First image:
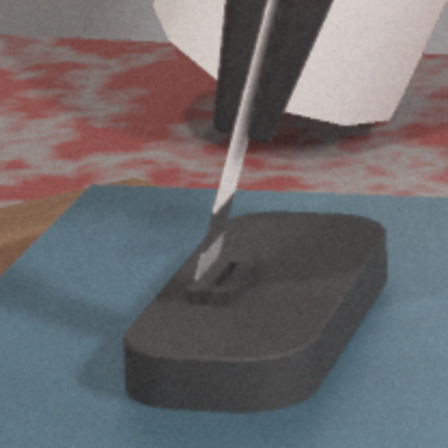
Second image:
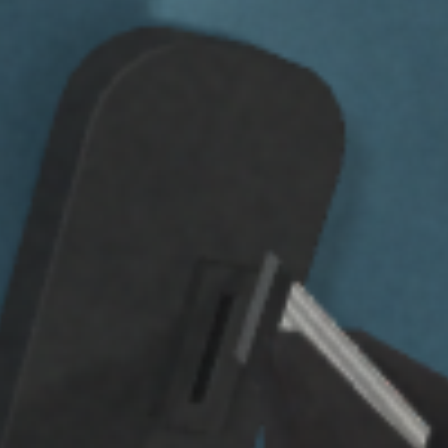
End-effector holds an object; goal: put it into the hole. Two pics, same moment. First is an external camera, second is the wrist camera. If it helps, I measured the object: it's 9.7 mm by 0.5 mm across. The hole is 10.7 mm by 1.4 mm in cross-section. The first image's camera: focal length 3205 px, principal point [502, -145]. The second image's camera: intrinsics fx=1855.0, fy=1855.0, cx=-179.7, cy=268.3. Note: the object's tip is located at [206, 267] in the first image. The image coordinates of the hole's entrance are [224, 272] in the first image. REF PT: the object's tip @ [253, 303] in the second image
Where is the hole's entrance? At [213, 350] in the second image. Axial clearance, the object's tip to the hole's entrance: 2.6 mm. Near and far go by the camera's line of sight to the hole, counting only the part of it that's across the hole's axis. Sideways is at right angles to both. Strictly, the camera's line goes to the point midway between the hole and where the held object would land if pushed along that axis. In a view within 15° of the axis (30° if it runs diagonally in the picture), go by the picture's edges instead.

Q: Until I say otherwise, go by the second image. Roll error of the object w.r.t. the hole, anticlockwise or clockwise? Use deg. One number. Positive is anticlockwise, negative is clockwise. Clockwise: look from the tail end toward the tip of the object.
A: -1
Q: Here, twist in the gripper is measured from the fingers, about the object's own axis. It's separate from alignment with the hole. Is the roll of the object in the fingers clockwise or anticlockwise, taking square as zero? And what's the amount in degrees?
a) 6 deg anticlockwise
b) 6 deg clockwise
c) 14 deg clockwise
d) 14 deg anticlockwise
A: c
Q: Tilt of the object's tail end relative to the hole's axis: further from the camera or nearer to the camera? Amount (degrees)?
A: 16 deg nearer
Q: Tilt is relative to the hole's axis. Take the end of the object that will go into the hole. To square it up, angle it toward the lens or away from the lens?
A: Toward the lens
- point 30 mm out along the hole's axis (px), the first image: [216, 62]
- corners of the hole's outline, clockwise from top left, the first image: [230, 259], [239, 259], [219, 285], [209, 284]
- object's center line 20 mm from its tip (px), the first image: [241, 134]
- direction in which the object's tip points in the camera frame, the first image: [-0.26, 0.93, 0.26]
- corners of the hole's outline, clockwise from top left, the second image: [223, 295], [236, 297], [204, 404], [191, 402]
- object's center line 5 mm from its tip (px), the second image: [265, 319]
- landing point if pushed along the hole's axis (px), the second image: [240, 294]
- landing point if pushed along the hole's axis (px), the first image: [207, 285]
